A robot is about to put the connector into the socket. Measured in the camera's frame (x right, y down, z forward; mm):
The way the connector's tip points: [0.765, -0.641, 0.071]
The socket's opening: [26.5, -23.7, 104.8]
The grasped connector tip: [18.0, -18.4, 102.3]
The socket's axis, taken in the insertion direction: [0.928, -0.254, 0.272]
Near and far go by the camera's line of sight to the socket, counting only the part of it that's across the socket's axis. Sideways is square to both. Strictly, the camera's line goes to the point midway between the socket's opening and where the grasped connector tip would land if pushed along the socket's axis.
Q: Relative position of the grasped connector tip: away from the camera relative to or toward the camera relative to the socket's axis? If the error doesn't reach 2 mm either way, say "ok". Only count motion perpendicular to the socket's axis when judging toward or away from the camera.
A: ok

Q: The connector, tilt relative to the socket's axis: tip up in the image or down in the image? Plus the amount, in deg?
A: 26° up

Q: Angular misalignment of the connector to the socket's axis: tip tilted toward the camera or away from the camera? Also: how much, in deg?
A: 7° toward

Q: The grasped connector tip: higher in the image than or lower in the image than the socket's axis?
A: lower
